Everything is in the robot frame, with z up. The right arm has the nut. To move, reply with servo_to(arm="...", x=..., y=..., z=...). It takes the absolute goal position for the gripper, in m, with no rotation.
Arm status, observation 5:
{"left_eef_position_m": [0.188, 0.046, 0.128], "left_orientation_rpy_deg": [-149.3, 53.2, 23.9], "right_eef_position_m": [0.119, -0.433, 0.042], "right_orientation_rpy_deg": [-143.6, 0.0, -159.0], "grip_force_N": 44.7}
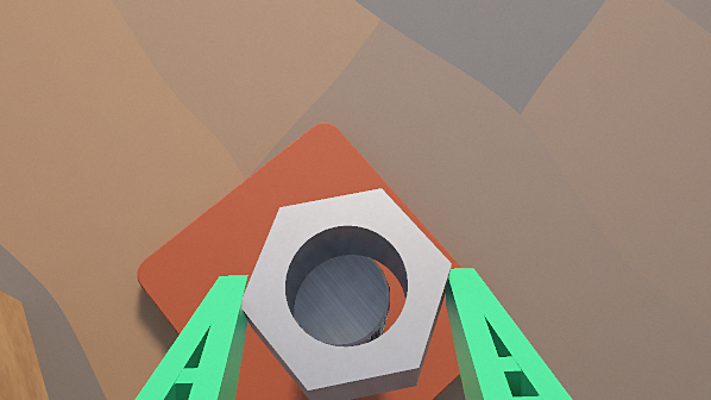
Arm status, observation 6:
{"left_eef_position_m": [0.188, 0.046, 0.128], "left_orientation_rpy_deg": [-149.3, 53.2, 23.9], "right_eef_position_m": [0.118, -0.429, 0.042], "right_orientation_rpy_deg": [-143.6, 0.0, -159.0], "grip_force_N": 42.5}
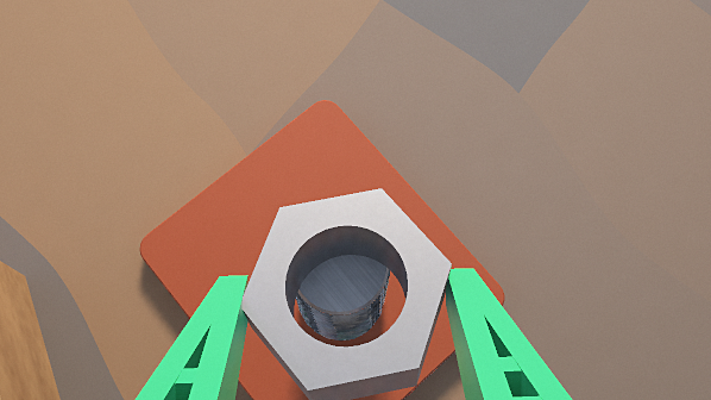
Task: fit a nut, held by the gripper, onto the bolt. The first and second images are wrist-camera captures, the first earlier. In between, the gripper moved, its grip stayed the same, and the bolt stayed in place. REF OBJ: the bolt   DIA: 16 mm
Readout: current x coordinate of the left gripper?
0.188 m
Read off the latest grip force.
42.5 N
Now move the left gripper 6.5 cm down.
servo_to(arm="left", x=0.188, y=0.046, z=0.063)
